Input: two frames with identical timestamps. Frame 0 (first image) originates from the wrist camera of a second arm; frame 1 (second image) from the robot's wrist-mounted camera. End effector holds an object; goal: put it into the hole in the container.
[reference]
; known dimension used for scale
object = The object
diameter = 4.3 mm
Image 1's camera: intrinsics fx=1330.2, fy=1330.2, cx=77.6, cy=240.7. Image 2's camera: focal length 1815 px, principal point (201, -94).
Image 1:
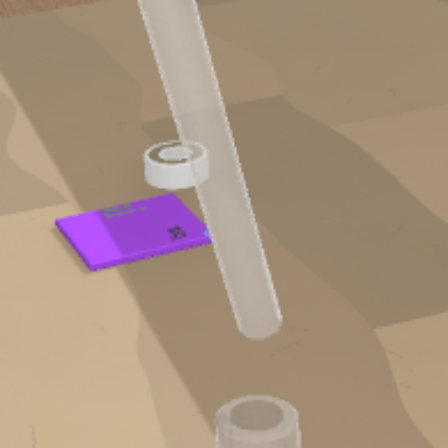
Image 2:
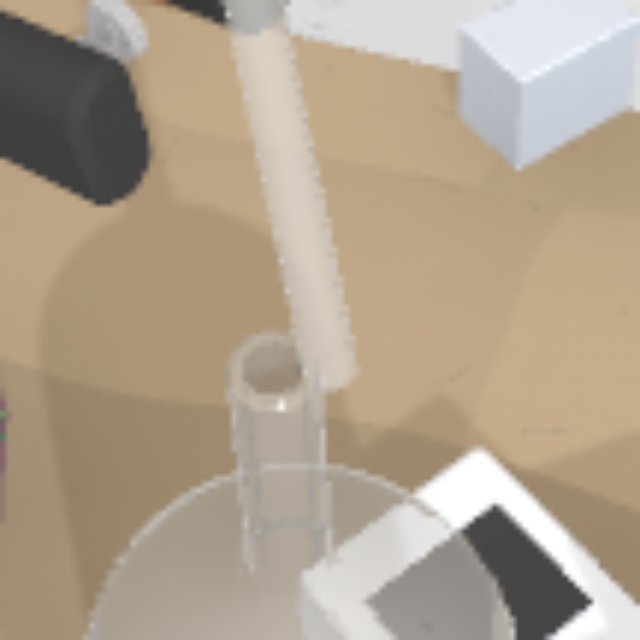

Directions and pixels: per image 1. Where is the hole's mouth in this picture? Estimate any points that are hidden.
(256, 415)
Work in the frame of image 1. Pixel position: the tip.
(260, 322)
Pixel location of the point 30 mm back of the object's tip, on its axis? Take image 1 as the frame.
(190, 83)
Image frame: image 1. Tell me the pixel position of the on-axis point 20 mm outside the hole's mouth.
(247, 226)
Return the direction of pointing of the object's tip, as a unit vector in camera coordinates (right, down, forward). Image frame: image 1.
[0.28, 0.70, 0.66]
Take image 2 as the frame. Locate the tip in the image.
(330, 372)
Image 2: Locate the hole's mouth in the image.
(273, 368)
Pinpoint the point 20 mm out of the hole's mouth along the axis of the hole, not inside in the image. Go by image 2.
(260, 217)
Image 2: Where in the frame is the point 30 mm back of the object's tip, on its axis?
(262, 43)
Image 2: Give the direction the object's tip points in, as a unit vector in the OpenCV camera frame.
[0.19, 0.91, 0.38]
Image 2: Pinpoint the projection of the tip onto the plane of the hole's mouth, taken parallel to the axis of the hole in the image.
(333, 416)
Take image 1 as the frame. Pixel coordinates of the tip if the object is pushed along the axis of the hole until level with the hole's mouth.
(262, 376)
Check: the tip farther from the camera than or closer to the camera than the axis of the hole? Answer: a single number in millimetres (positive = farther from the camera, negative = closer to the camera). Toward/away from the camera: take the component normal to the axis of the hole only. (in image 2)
-5
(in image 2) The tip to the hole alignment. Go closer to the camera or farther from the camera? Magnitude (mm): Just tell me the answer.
farther, 5 mm
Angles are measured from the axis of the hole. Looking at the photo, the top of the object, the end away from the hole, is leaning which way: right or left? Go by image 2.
left
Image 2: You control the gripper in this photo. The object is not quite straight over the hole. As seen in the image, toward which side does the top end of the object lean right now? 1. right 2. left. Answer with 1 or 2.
2
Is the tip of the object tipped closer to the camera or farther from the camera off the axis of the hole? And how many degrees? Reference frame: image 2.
closer, 19°
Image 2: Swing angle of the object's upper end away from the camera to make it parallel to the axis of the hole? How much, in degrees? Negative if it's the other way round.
-19
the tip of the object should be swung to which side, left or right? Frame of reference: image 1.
left
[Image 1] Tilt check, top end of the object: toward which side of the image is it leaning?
Left
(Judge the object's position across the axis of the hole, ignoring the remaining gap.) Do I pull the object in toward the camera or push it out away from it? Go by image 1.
Pull it in toward the camera, 7 mm.
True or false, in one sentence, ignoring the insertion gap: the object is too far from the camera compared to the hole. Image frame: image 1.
True, it is too far from the camera.
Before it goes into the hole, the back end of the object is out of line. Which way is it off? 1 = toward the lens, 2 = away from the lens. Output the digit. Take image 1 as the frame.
1
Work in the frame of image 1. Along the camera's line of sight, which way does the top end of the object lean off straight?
Toward the camera
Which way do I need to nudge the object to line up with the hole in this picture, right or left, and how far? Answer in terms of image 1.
Left, 1 mm
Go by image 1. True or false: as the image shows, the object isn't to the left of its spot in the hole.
True
